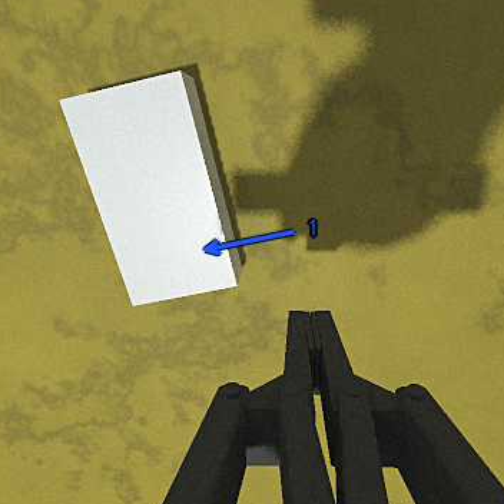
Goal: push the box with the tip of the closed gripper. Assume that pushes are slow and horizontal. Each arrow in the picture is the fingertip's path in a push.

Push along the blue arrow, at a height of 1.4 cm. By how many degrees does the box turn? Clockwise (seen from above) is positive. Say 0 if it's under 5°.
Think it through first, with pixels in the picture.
The push goes from (292, 232) to (206, 249).
In the picture, it goes mostly left.
The center of mass is at (162, 195).
The push's line passes below the center of mass.
Pushing left, below the center of mass, turns it clockwise.
Answer: 18
